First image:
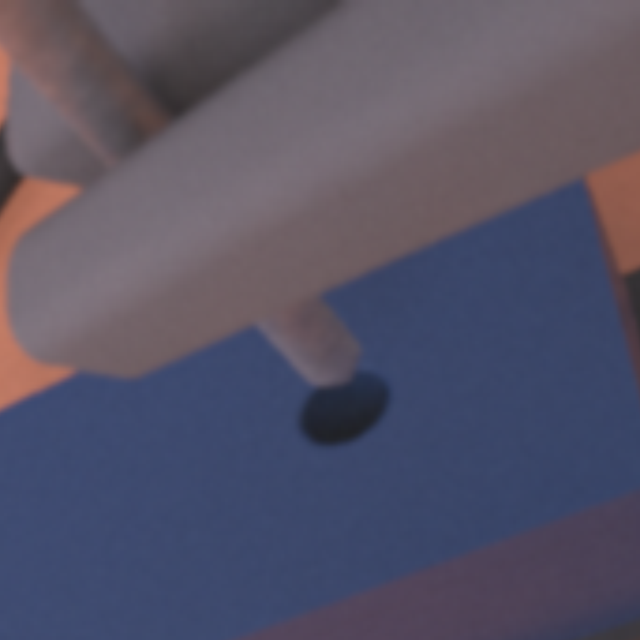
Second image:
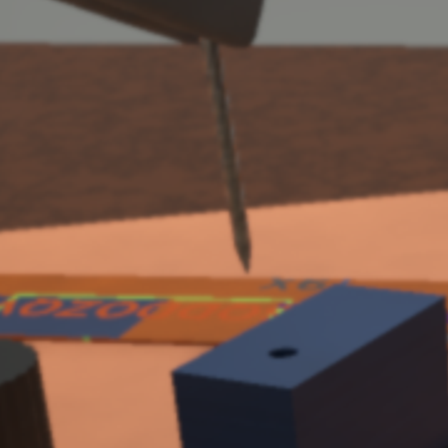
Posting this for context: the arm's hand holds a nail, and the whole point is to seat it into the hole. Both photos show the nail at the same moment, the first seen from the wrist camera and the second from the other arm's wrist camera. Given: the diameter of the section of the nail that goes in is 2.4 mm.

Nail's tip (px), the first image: (347, 378)
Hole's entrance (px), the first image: (343, 406)
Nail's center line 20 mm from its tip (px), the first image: (249, 265)
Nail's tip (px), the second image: (247, 273)
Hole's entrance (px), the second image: (283, 352)
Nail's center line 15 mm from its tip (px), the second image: (229, 163)
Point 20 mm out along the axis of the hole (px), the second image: (268, 211)
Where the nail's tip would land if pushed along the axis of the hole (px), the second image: (256, 353)
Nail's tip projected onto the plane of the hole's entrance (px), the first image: (393, 445)
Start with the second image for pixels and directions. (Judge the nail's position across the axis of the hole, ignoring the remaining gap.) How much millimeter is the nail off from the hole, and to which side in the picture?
3.7 mm to the left
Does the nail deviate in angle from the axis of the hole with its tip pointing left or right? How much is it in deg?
Right, 3°
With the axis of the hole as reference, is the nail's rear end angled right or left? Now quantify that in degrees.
Left, 3°
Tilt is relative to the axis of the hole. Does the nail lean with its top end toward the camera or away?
away
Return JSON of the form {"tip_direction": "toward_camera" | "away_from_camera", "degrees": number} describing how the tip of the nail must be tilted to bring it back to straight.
{"tip_direction": "away_from_camera", "degrees": 3}
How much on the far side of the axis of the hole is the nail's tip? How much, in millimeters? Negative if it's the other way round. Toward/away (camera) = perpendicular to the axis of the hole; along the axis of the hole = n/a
0.7
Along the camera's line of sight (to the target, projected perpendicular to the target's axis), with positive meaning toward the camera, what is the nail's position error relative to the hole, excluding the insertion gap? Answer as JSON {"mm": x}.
{"mm": -0.7}
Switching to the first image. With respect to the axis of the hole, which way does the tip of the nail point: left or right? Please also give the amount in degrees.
0°
